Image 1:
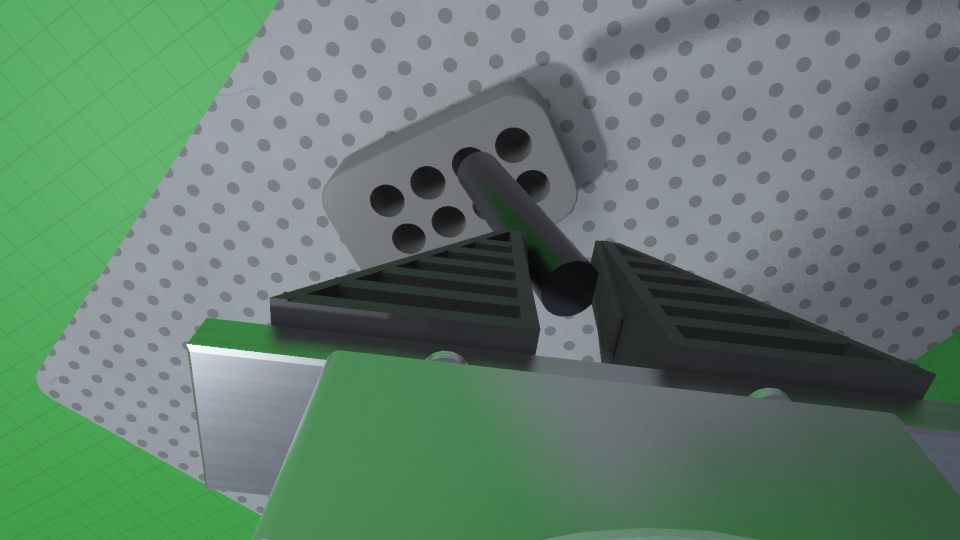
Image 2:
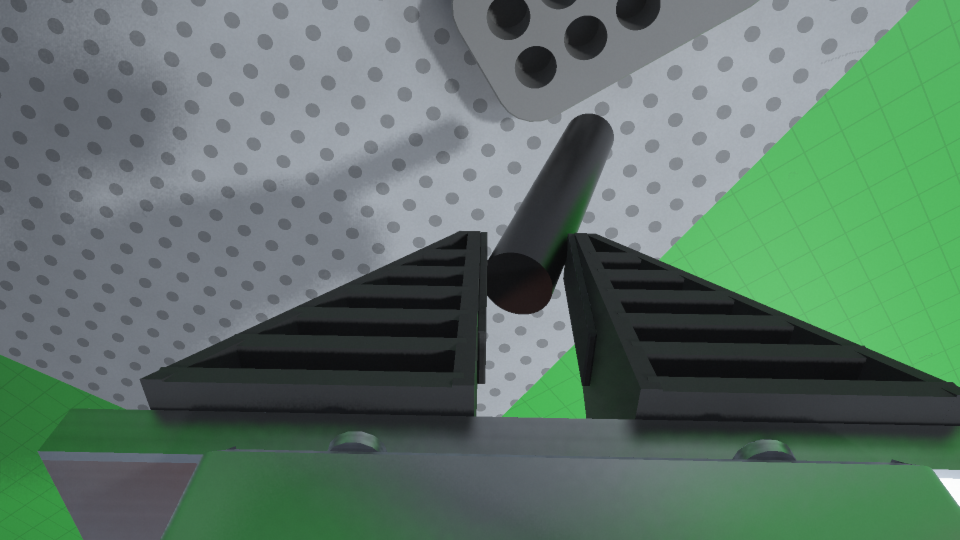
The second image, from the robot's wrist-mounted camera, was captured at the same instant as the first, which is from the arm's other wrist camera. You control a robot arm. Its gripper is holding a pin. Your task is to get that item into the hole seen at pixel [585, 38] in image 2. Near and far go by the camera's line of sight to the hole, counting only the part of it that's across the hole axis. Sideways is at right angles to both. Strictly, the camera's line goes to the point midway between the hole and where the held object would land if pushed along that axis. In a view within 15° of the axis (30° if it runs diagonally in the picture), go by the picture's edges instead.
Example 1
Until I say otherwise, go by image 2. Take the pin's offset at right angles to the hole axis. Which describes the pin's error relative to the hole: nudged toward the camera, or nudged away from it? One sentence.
It's nudged away from the camera.
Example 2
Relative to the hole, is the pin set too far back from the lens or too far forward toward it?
Too far back from the lens, 9 mm.
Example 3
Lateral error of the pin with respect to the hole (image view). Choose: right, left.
Left
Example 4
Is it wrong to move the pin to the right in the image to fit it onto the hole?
No
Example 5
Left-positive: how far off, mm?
9 mm
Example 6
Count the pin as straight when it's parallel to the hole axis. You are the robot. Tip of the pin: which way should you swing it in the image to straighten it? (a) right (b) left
b
